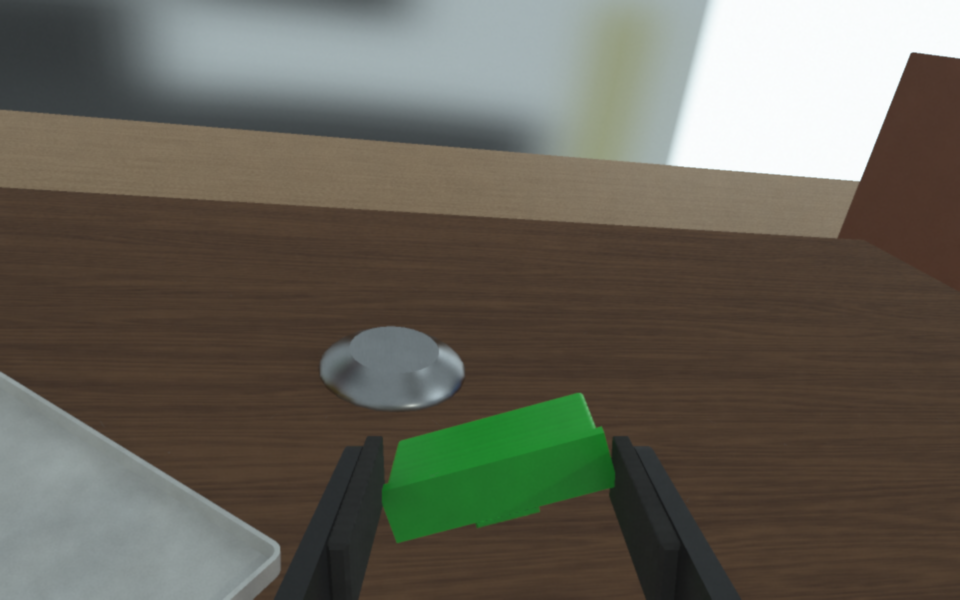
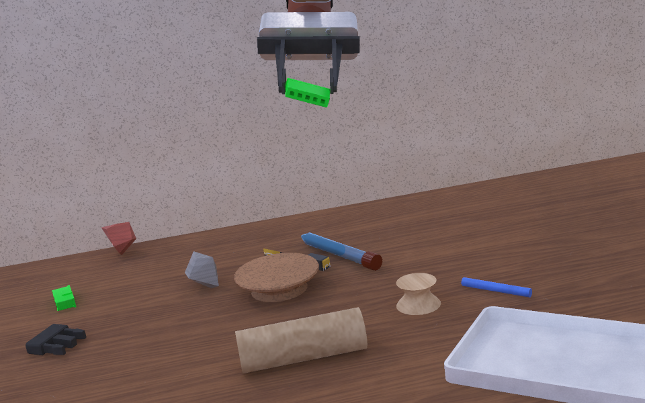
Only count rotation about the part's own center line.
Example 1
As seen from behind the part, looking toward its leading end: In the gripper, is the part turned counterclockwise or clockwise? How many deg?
counterclockwise, 16°
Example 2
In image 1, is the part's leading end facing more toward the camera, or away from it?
away
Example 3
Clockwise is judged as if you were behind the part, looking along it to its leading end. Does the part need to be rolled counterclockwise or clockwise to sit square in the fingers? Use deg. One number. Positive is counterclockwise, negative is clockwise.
-16
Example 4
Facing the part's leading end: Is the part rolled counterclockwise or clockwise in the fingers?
clockwise
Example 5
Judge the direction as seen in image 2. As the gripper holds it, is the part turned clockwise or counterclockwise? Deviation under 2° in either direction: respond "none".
clockwise
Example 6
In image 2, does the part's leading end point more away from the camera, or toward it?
toward
